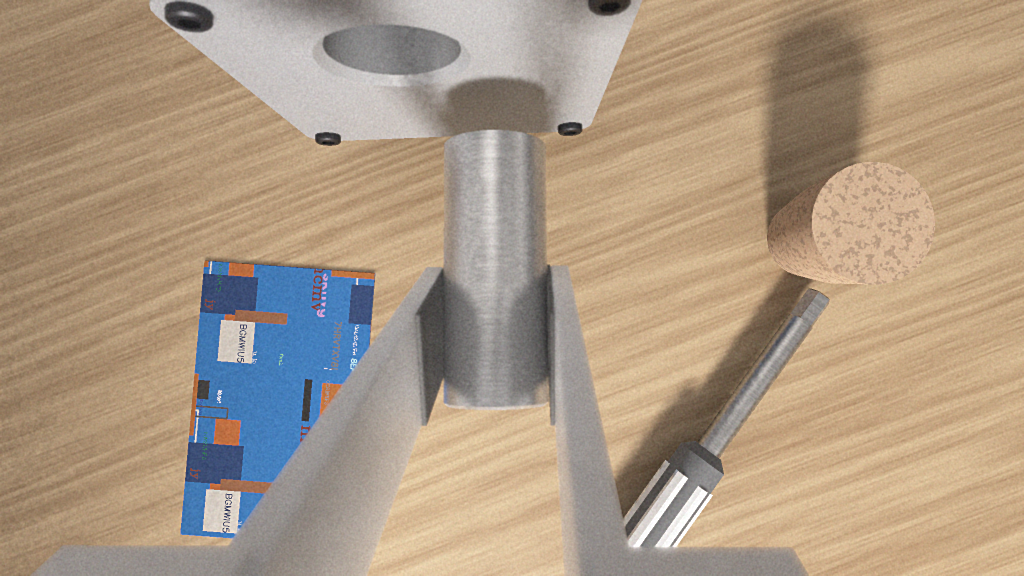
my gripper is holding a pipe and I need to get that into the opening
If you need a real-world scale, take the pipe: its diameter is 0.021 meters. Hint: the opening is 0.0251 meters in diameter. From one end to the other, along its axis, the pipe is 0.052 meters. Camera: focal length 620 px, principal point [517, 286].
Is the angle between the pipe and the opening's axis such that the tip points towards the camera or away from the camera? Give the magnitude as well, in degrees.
away, 3°
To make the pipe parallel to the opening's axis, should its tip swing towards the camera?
yes
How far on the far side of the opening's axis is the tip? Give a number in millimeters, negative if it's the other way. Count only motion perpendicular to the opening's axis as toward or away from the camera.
+12
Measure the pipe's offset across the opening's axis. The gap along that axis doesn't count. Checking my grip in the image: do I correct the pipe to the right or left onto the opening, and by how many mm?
Left, 19 mm
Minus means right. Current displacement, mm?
-19 mm
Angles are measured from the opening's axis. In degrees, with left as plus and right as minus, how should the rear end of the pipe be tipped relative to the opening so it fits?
-2°
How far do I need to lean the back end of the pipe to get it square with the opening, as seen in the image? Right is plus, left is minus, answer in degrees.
2°
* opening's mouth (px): [393, 59]
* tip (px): [495, 147]
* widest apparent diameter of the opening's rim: 138 px
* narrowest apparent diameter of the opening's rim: 54 px
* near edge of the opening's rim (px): [386, 29]
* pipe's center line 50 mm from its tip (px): [496, 391]
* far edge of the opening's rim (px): [399, 83]
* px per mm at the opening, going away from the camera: 2.2
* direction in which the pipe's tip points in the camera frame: [-0.01, -1.00, 0.09]
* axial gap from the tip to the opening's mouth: 14 mm
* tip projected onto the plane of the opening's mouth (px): [492, 81]
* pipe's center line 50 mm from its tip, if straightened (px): [504, 390]
